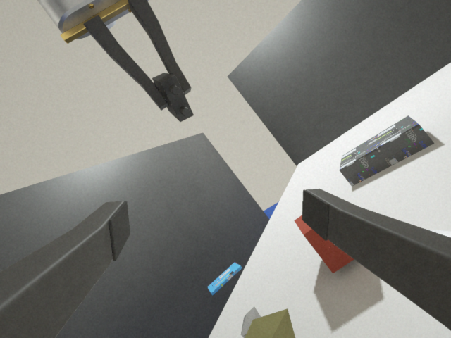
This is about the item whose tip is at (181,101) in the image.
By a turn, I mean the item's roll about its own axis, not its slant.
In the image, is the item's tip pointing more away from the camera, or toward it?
toward
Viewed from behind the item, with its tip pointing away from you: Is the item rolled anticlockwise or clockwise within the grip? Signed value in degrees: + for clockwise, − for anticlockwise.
-7
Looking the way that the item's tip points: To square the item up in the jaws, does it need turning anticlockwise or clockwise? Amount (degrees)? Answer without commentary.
7 degrees clockwise
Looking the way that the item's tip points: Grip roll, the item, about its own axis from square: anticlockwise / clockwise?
anticlockwise
